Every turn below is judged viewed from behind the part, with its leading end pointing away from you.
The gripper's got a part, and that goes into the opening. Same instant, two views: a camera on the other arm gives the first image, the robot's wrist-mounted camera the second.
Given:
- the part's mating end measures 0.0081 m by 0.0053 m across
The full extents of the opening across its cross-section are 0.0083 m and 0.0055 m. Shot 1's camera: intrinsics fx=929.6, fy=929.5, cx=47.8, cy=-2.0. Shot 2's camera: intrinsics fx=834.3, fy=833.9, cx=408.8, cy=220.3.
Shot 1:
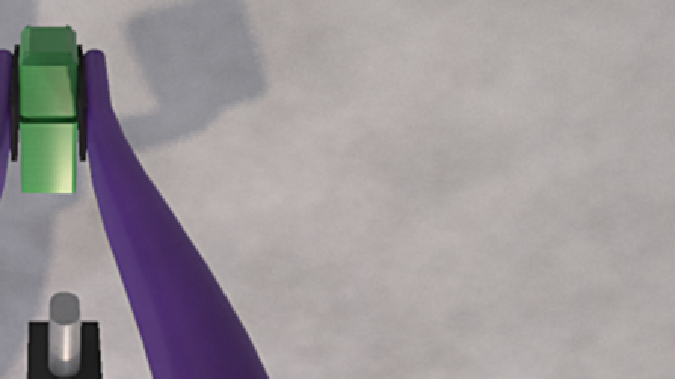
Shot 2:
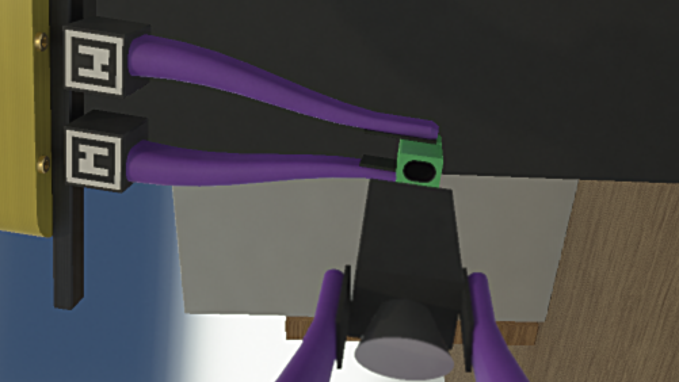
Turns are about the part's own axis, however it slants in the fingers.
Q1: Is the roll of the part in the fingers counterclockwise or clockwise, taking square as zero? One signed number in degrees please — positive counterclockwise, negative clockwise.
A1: -7
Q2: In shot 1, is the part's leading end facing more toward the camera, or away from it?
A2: Toward
